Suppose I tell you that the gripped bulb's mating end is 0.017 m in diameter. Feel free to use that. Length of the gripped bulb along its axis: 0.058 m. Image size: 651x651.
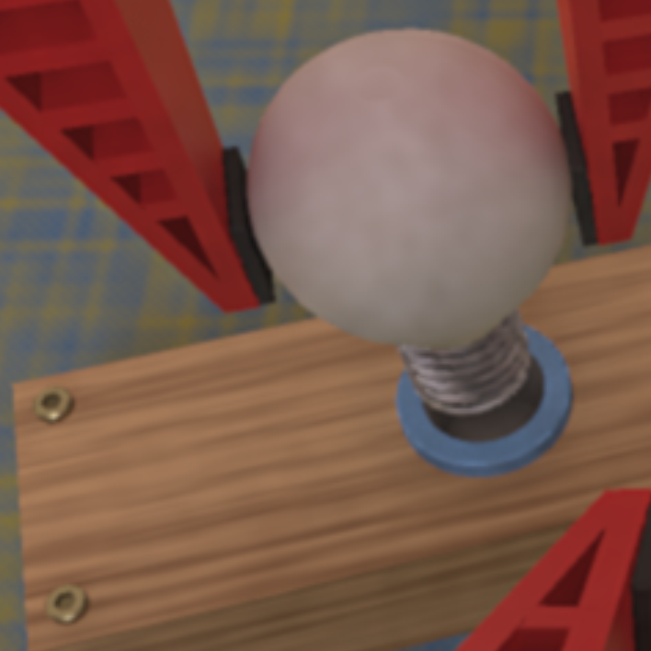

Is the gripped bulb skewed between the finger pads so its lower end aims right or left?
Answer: Right
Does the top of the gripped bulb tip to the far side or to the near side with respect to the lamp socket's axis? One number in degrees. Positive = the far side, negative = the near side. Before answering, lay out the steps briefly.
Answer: Lower end at (470, 366)
50 mm back along its center line: (393, 129)
If it were straight, that would be at (406, 135)
The difference has a component of 9.2 px to the far side
At about 6.59 px/mm, that's 9.2 / 6.59 = 1.4 mm
Its top leans asin(1.4 / 50) = 2° that way, so its lower end points to the near side
Answer: 2
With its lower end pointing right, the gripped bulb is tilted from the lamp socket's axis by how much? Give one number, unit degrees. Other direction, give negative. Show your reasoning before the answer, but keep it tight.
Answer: Lower end at (470, 366)
50 mm back along its center line: (393, 129)
If it were straight, that would be at (406, 135)
The difference has a component of 11.2 px left
At about 8.81 px/mm, that's 11.2 / 8.81 = 1.3 mm
Its top leans asin(1.3 / 50) = 1° that way, so its lower end points right
Answer: 1
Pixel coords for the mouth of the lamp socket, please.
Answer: (483, 389)
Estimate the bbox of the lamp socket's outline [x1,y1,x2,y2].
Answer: [421, 338, 545, 442]
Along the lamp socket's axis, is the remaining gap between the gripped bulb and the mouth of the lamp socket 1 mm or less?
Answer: No
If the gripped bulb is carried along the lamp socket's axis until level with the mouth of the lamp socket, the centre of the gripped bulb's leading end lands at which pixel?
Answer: (477, 391)
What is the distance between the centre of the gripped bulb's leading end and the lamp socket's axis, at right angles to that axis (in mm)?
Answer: 0.8 mm
